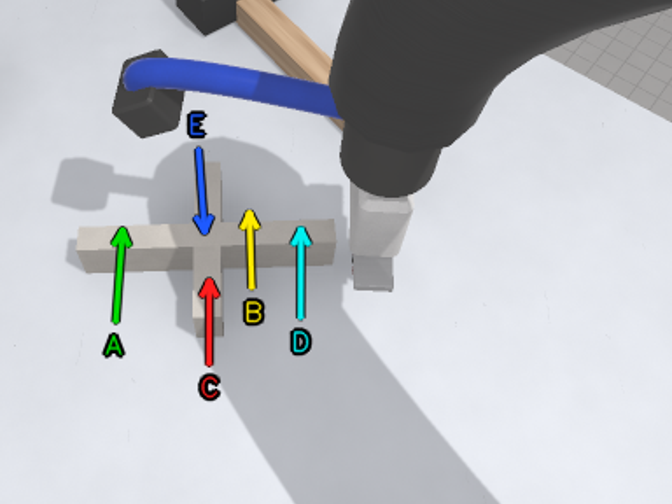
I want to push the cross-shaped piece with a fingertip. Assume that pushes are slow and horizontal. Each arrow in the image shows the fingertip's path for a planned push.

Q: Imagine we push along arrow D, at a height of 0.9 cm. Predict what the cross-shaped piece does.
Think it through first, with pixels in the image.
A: The push goes from [300, 317] to [301, 229].
In the image, it goes mostly up.
The center of mass is at [208, 246]. Projected to the push's height, it's at [209, 251].
The push's line passes right of the center of mass.
Pushing up, right of the center of mass, turns it counterclockwise.
Answer: It slides, and turns counterclockwise by about 20° (seen from above).
